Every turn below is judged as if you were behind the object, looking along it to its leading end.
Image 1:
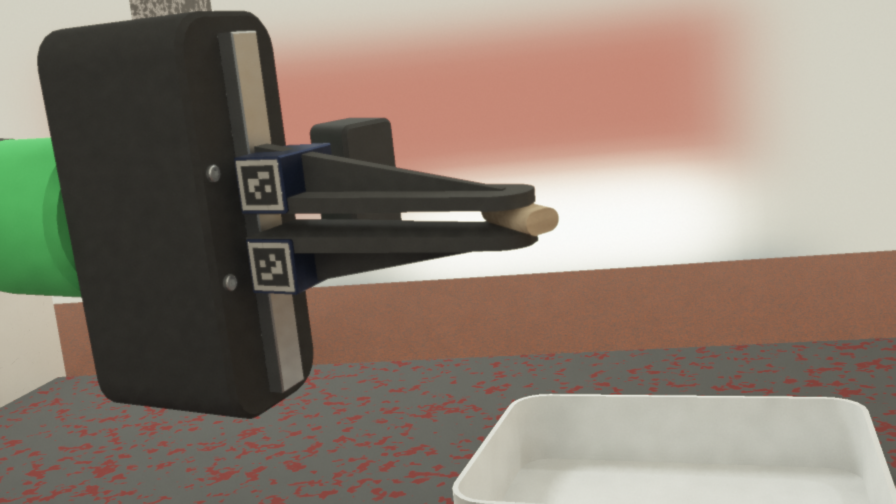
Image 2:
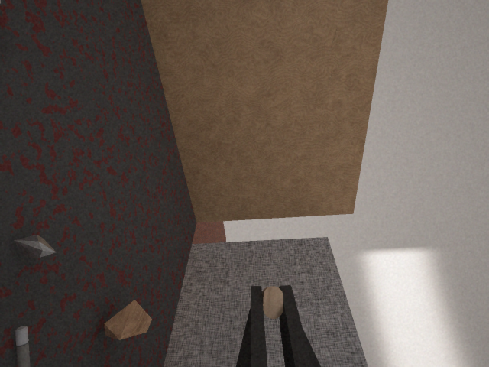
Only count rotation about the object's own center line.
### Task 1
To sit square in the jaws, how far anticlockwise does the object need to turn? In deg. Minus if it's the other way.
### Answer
5
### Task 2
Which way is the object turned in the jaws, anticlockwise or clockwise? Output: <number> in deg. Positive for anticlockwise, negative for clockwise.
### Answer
-5
